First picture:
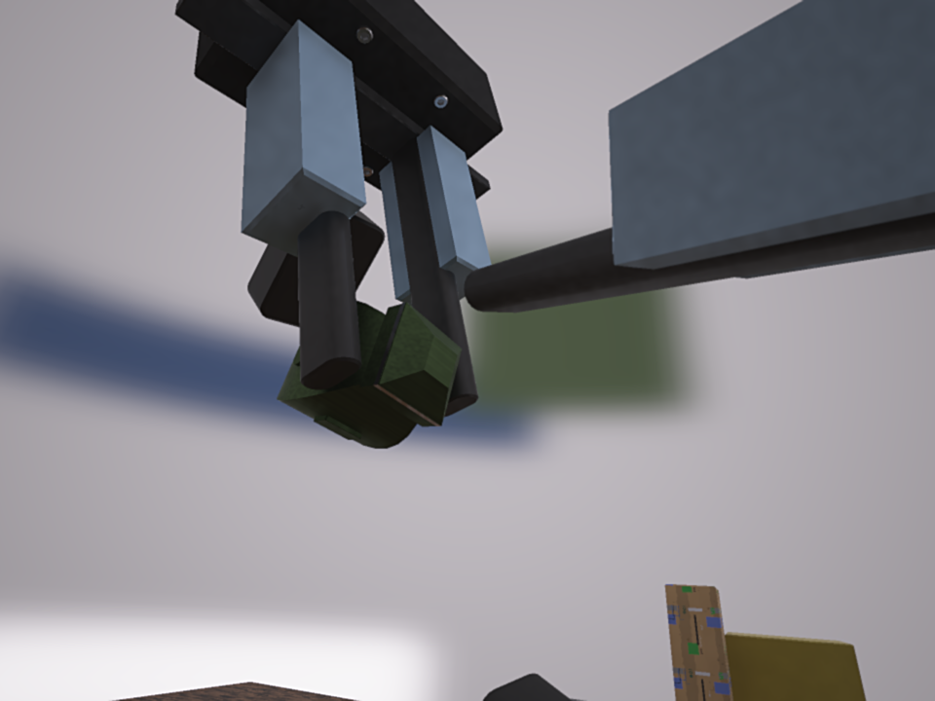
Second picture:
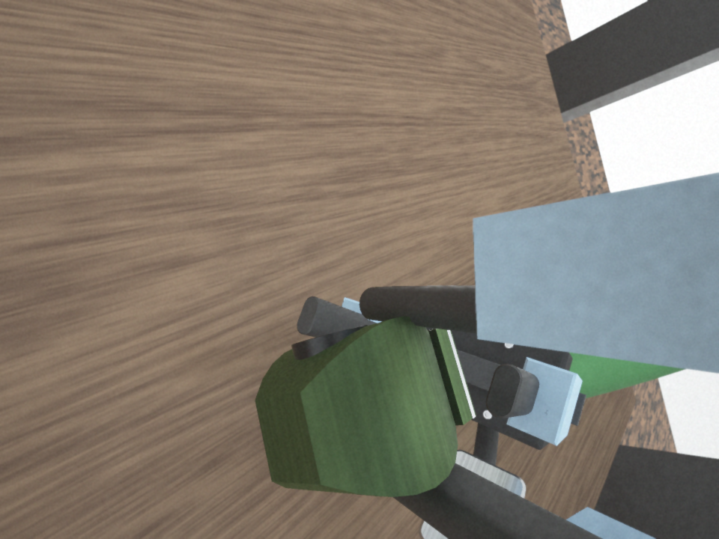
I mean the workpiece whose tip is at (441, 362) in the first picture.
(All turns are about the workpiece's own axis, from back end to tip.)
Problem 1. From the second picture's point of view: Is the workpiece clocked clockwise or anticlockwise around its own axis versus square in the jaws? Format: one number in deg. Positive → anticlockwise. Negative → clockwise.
15
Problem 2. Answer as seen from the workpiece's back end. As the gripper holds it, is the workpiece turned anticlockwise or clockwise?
Anticlockwise
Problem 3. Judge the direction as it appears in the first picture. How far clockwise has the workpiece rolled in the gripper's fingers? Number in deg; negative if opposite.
15
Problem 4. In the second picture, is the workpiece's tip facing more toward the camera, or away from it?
Away
